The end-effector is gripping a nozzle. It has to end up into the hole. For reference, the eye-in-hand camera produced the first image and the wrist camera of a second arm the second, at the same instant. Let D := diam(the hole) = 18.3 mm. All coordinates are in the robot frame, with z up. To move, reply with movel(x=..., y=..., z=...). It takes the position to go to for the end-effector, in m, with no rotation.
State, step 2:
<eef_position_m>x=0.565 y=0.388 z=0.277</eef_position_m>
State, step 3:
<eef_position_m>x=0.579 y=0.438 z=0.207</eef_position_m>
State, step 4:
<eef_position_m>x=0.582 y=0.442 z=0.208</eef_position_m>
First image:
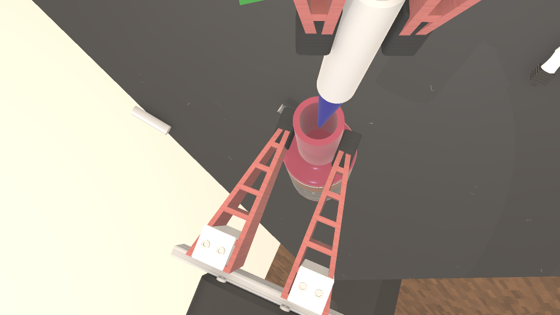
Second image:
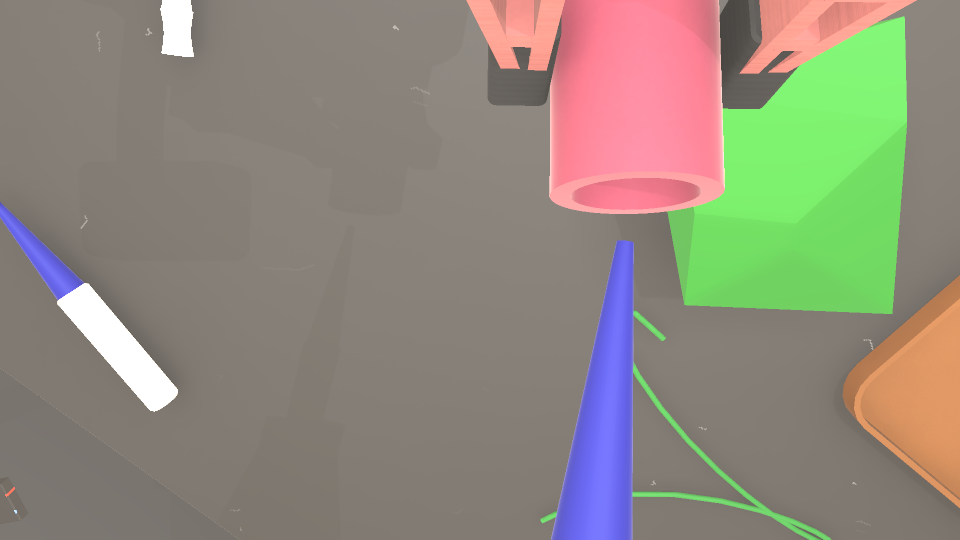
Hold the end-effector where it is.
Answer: movel(x=0.582, y=0.442, z=0.208)
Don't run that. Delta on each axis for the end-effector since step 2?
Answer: x=0.017 y=0.054 z=-0.069
